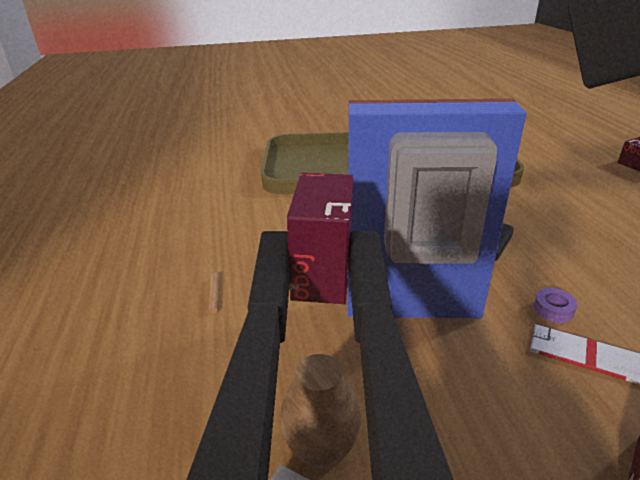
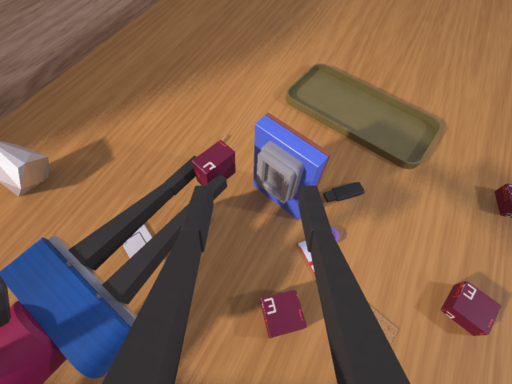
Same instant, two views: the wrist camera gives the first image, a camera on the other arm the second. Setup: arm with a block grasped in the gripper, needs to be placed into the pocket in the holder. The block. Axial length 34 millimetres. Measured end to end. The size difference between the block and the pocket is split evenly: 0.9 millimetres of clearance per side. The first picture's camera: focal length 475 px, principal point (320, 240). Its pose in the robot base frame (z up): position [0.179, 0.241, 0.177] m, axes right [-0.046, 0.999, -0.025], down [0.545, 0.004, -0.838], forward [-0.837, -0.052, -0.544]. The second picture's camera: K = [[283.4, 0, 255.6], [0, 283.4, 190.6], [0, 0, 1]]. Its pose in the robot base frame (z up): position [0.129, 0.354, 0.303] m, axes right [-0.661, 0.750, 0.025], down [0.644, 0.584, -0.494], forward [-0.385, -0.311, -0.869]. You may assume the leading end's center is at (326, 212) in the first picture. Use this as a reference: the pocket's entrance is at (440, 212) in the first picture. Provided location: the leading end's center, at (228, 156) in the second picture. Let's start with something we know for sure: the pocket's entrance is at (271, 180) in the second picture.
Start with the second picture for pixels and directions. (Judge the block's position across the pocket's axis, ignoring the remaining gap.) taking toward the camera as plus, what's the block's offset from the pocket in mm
-13.5 mm

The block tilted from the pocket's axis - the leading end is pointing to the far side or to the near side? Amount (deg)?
0°

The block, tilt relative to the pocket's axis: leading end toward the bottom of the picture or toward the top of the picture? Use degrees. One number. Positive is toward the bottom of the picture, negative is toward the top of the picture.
+3

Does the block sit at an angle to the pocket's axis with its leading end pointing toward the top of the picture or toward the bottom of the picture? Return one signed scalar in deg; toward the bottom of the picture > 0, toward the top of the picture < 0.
+3

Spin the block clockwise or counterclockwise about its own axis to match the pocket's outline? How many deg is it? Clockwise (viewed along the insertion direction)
1° counterclockwise
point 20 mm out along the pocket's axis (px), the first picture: (449, 239)
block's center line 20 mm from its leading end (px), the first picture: (321, 241)
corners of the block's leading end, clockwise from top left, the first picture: (303, 173), (351, 175), (348, 249), (304, 246)
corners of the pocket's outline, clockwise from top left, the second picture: (264, 162), (282, 176), (278, 195), (262, 183)
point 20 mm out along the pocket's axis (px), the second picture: (257, 194)
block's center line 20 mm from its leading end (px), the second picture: (212, 168)
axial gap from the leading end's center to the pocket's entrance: 10.0 mm
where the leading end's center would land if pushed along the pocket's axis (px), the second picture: (236, 150)
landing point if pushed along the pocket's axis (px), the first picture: (327, 200)

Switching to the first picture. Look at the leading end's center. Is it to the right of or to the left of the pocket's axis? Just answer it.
left

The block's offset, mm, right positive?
-43.0 mm
